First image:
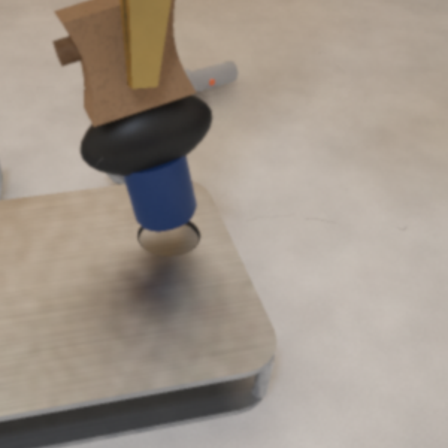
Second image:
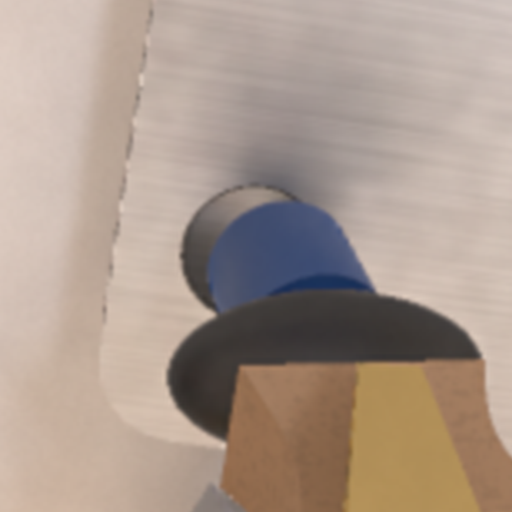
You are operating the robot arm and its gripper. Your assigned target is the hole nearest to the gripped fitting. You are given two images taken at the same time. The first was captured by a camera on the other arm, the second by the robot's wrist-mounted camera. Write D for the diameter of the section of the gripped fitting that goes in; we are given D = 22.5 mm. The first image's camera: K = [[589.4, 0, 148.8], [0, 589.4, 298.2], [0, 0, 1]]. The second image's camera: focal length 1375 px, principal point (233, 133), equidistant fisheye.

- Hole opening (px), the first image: (168, 235)
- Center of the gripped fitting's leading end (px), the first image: (167, 216)
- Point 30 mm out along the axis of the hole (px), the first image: (170, 167)
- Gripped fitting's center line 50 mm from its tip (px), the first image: (132, 77)
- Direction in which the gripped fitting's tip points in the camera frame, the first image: [0.23, 0.76, 0.60]
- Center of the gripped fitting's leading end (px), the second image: (275, 257)
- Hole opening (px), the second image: (253, 255)
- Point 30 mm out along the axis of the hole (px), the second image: (267, 323)
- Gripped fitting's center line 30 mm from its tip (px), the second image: (326, 368)
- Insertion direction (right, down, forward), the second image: [-0.05, -0.25, 0.97]
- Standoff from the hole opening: 1.29 cm
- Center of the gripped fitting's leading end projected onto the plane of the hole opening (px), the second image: (268, 231)
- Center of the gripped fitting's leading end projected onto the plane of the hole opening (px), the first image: (166, 243)
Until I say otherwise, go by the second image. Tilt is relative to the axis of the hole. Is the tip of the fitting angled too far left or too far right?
Too far left
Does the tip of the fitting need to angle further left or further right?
Further right
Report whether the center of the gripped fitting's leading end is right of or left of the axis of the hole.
Right
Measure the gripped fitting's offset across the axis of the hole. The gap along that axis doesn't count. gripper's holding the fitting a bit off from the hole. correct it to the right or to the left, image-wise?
to the left
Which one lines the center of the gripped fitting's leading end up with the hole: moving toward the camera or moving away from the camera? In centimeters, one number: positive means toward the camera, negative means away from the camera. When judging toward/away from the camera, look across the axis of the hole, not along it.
-0.35
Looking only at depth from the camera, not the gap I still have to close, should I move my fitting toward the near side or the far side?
Toward the far side.
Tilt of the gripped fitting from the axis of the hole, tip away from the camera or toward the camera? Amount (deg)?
Toward, 14 degrees
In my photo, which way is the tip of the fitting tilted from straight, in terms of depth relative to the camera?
Toward the camera
